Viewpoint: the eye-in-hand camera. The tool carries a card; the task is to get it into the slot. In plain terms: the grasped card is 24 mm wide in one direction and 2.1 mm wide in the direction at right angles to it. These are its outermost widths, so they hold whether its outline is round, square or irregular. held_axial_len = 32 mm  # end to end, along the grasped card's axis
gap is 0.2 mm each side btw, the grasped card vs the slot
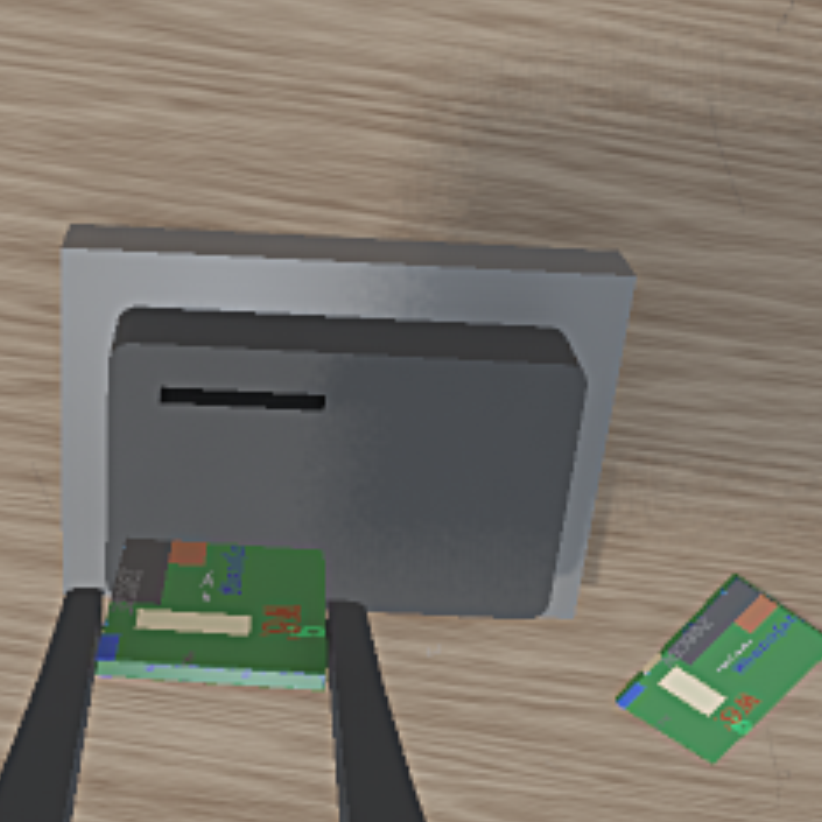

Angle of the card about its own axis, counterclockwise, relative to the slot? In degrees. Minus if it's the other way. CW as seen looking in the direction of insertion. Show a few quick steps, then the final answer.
Across its leading end, its midline runs from [126, 545] to [323, 557]
Matched to the slot, that would run from [126, 545] to [323, 557]
So it's rolled about 0°
=> 0

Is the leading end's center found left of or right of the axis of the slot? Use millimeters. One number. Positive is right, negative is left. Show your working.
Leading end at [224, 551], slot at [242, 399]
Gap along the axis ≈ 49.7 mm
Pushed straight in, it lands at [229, 398]
Its miss has a component of 12.7 px left
Scale that way ≈ 6.76 px/mm
Offset = 12.7 / 6.76 = 1.9 mm
=> -1.9

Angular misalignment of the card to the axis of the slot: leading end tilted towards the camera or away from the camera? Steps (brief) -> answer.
If it were straight, the card would be seen about 27° from end-on
It's seen about 24° from end-on
Its rear end leans 27 - 24 = 3° towards the camera, so its leading end points away from the camera
=> away

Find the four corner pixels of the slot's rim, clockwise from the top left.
[160, 387], [325, 395], [324, 411], [159, 403]

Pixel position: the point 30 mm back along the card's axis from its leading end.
[211, 666]

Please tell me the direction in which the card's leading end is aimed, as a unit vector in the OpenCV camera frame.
[0.05, -0.46, 0.89]

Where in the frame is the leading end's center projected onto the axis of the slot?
[240, 551]
